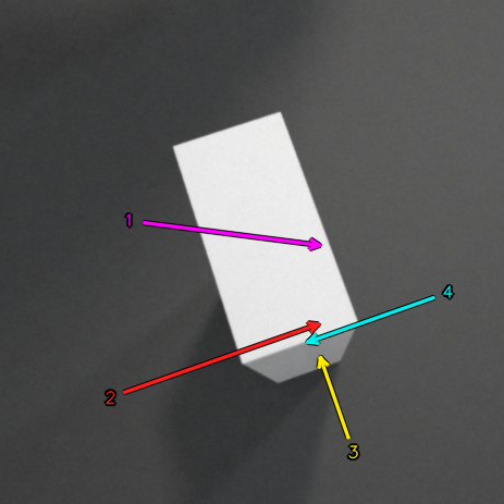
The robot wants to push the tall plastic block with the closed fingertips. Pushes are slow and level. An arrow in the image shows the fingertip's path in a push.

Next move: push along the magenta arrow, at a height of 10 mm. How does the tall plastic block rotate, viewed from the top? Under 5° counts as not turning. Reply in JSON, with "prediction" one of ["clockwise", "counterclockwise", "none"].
{"prediction": "clockwise"}
